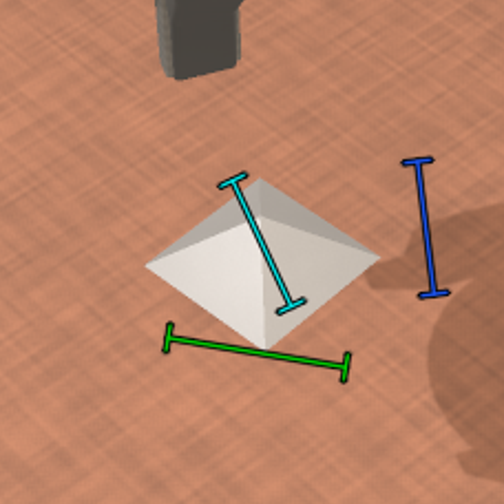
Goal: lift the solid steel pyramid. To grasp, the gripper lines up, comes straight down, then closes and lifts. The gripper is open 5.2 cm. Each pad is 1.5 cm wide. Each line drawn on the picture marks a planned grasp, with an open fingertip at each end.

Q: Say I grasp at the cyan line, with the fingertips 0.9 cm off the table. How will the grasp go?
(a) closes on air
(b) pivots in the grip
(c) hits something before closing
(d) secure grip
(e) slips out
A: e
